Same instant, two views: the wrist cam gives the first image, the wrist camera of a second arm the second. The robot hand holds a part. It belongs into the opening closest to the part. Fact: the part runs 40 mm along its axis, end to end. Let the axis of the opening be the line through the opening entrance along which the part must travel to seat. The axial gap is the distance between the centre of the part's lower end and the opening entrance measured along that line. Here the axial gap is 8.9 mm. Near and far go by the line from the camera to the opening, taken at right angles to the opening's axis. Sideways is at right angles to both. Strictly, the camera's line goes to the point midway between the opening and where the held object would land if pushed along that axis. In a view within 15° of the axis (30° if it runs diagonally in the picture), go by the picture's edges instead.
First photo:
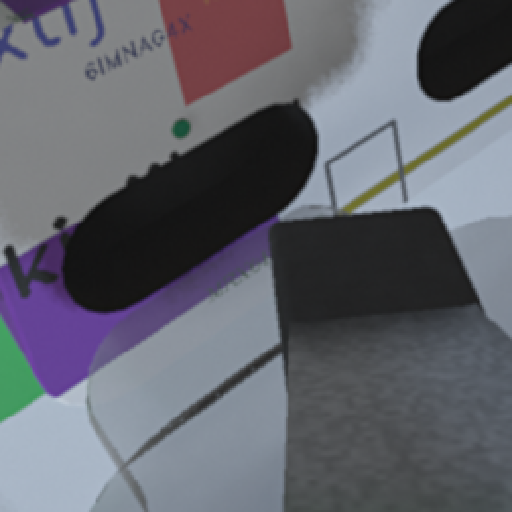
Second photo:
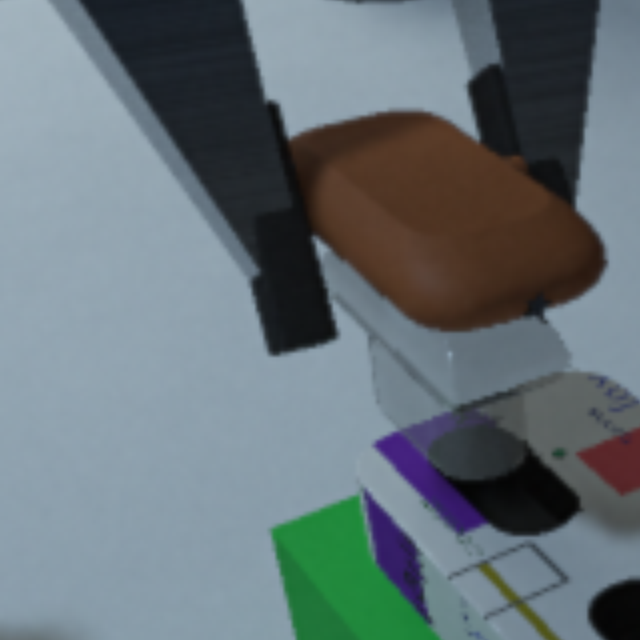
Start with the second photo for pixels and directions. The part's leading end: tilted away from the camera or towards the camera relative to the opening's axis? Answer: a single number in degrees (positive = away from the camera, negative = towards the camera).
-1

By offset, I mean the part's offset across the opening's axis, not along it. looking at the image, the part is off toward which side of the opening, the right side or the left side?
the left side

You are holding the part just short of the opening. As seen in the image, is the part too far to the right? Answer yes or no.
No

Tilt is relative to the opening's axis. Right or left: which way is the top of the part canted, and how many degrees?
Right, 2 degrees

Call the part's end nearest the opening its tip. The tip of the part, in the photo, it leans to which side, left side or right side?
left

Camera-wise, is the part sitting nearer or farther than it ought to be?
farther

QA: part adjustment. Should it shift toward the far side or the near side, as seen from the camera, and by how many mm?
Near side, 1.5 mm

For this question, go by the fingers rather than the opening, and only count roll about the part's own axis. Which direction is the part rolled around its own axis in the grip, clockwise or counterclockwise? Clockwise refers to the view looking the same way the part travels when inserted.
Counterclockwise

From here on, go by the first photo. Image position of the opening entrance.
[200, 204]

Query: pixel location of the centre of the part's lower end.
[227, 312]

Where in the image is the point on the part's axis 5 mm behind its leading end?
[257, 343]

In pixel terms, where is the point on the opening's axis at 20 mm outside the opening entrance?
[325, 319]

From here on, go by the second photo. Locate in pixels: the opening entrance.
[501, 477]

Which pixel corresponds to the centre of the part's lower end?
[450, 427]

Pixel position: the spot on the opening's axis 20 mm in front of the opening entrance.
[486, 362]

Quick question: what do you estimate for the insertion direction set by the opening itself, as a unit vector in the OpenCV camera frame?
[0.02, 0.82, 0.57]

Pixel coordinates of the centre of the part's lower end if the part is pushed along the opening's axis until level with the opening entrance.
[458, 478]

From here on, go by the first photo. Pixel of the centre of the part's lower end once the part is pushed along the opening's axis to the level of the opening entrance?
[179, 262]
